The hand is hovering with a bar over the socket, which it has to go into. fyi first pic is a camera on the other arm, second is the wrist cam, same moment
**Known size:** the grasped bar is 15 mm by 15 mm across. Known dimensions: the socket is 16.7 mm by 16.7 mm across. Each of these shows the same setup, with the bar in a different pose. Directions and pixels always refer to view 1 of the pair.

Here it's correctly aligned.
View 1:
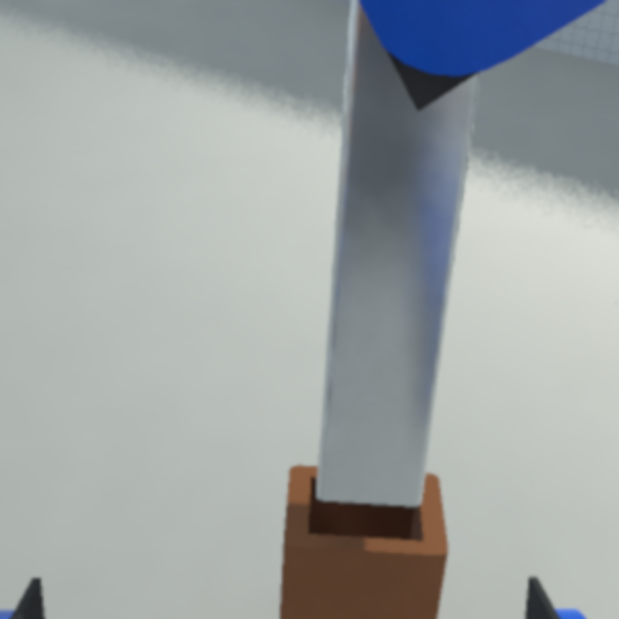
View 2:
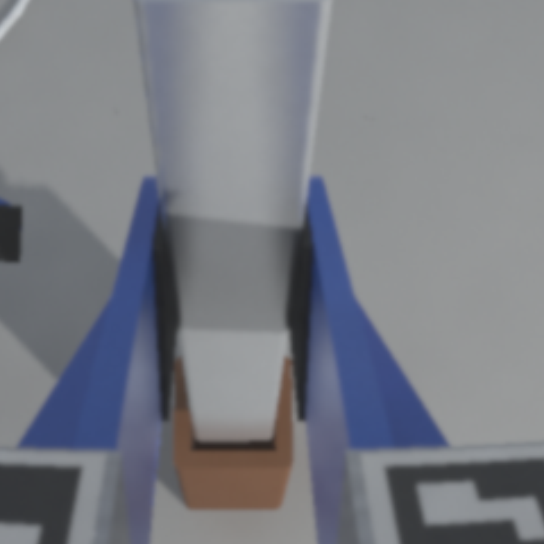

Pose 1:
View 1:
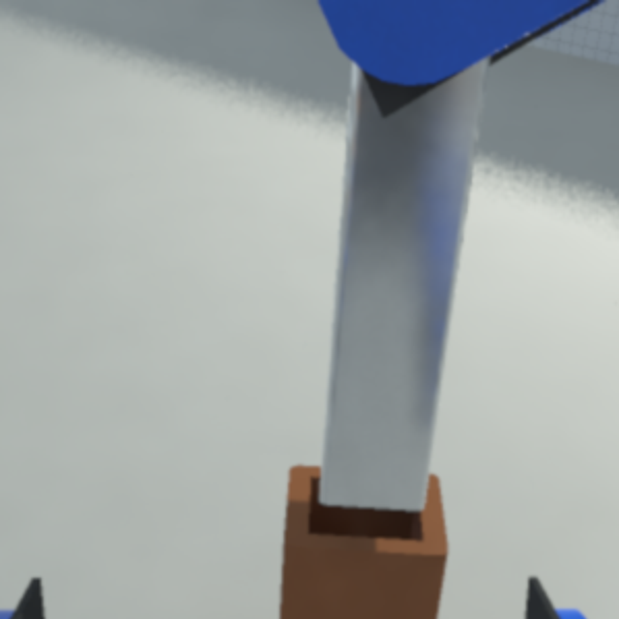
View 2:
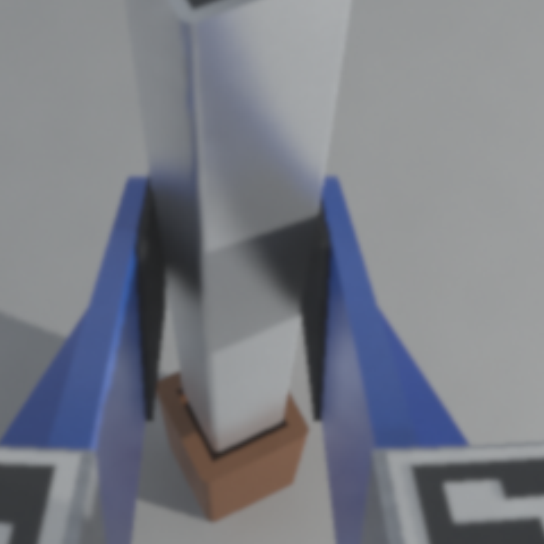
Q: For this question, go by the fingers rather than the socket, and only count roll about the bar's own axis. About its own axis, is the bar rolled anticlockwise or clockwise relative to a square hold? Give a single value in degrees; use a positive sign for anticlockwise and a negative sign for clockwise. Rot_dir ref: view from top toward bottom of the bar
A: +26.5
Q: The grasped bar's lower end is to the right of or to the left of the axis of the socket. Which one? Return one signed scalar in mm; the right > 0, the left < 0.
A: +0.5
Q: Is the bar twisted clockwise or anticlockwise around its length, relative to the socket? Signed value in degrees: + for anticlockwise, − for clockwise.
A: 0.0
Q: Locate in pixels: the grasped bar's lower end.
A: (371, 480)
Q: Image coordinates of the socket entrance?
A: (365, 507)
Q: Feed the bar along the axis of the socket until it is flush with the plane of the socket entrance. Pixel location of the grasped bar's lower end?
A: (368, 507)
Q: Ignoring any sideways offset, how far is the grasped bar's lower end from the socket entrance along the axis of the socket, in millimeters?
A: 4.6 mm

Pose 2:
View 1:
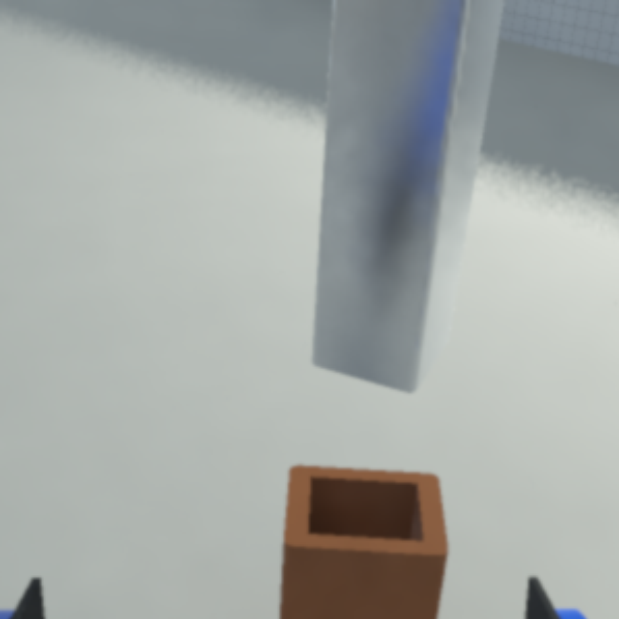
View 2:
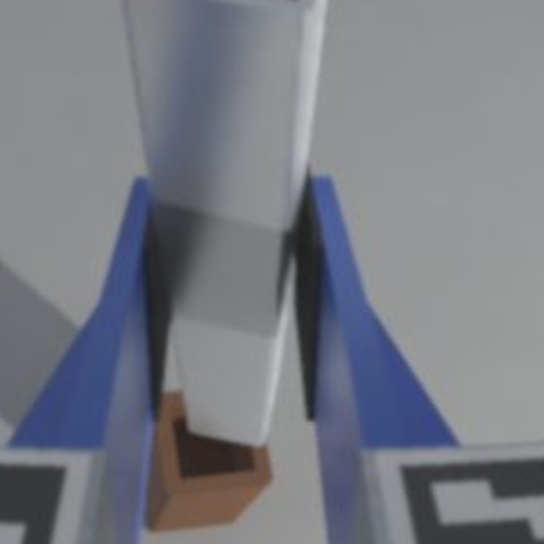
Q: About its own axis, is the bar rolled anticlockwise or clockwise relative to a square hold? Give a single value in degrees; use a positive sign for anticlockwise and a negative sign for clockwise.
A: -12.4
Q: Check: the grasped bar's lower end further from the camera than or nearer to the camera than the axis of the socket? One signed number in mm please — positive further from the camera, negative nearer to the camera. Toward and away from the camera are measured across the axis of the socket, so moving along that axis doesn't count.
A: +0.2
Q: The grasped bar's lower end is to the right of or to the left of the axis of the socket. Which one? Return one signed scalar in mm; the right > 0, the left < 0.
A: 0.0
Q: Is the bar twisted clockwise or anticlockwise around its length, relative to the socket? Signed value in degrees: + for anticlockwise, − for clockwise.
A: -21.6
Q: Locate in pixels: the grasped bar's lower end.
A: (381, 350)
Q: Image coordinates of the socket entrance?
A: (365, 507)
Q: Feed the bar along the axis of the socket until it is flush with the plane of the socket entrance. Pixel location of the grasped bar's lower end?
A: (365, 506)
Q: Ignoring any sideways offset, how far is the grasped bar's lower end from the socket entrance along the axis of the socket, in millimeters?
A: 24.8 mm

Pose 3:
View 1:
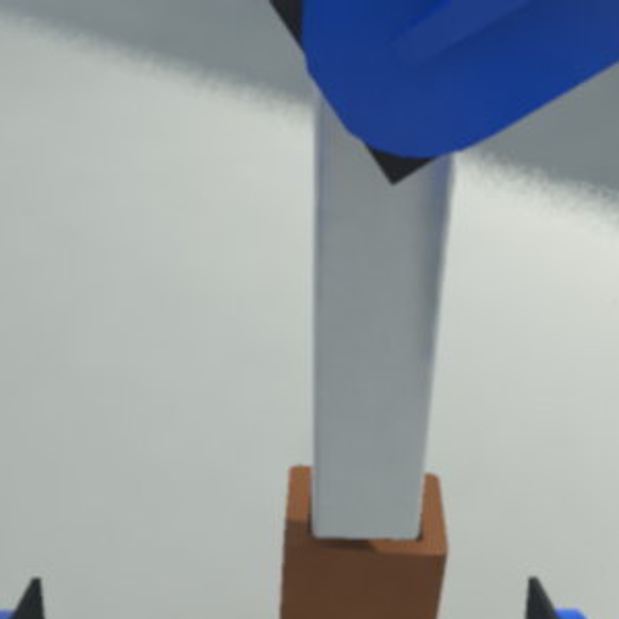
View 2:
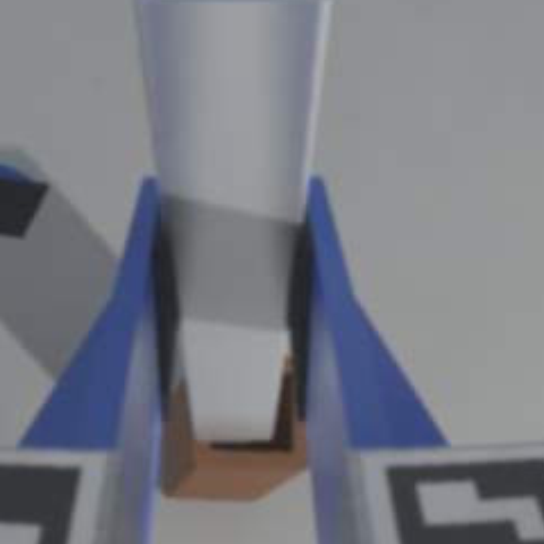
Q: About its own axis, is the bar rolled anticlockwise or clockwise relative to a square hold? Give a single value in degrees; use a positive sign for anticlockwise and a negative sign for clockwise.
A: 0.0
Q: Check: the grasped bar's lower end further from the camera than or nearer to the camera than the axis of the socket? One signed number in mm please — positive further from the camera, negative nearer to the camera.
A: -4.7
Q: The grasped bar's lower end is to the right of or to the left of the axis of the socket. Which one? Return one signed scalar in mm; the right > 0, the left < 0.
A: -0.1
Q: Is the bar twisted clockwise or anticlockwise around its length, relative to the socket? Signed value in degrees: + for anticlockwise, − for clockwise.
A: 0.0
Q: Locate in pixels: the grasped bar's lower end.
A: (365, 502)
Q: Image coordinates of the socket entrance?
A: (365, 507)
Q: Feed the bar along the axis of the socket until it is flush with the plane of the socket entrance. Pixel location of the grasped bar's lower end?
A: (362, 523)
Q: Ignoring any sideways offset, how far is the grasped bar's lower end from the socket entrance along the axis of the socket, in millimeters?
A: 3.7 mm

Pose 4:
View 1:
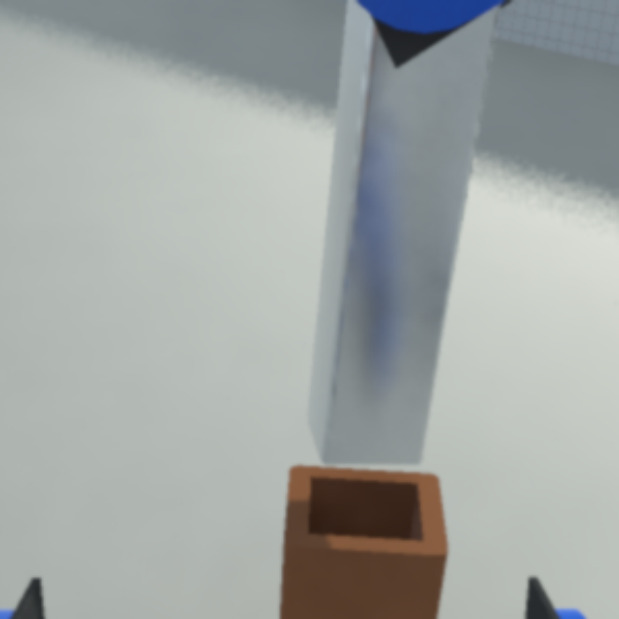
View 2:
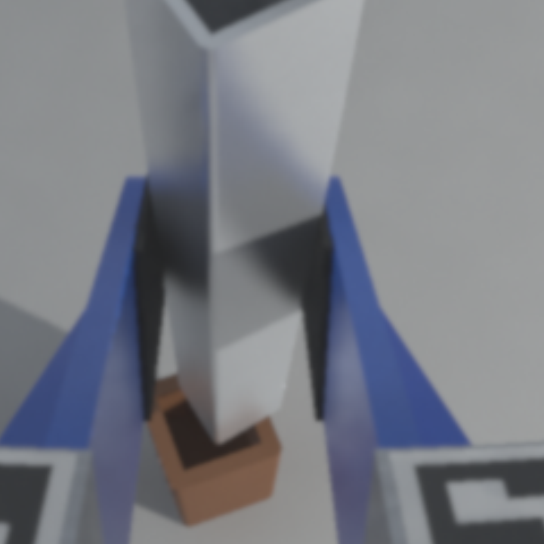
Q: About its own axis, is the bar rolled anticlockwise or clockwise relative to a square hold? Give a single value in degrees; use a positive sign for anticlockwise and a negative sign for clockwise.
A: +31.2
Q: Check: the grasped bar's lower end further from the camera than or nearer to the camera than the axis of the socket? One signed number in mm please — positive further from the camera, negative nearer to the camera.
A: +4.9
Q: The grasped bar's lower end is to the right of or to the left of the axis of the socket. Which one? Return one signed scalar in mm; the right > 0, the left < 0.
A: -1.3
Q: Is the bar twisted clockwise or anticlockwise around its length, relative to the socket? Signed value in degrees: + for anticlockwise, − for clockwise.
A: +10.6
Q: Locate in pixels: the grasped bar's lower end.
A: (363, 439)
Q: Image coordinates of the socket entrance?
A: (365, 507)
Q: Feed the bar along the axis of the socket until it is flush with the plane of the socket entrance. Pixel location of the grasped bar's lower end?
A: (358, 490)
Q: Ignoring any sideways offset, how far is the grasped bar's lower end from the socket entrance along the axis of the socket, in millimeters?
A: 8.7 mm
